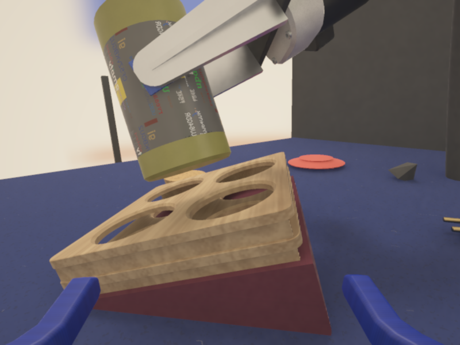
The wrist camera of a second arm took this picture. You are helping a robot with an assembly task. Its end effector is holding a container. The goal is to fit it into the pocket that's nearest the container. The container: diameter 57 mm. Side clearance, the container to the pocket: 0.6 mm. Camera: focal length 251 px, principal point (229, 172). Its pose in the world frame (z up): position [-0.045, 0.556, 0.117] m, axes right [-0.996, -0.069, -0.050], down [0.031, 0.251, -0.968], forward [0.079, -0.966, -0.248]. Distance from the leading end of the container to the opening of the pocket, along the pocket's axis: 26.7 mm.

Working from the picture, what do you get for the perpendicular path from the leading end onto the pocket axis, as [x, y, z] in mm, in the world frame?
[-17.8, -3.4, 4.7]
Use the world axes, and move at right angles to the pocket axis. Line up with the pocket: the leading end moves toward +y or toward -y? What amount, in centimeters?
-y, 0.34 cm
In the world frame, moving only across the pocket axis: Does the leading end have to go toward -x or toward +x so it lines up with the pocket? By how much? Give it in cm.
-x, 1.78 cm
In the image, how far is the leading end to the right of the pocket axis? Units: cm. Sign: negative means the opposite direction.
-1.87
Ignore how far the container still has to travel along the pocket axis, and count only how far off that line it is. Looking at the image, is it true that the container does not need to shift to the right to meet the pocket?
No
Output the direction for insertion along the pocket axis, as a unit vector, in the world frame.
[-0.26, 0.03, -0.97]
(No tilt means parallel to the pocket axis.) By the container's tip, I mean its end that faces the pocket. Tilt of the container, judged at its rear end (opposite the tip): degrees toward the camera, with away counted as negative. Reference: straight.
-10.3°
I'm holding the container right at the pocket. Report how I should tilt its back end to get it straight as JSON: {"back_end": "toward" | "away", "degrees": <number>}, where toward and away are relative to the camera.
{"back_end": "toward", "degrees": 10.3}
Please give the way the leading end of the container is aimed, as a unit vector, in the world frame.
[-0.28, 0.21, -0.94]
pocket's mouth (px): (230, 197)
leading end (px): (190, 169)
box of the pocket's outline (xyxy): [188, 181, 272, 218]
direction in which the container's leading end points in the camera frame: [0.31, 0.95, 0.01]
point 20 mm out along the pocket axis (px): (220, 169)
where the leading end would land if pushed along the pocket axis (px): (203, 206)
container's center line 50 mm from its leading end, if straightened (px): (162, 91)
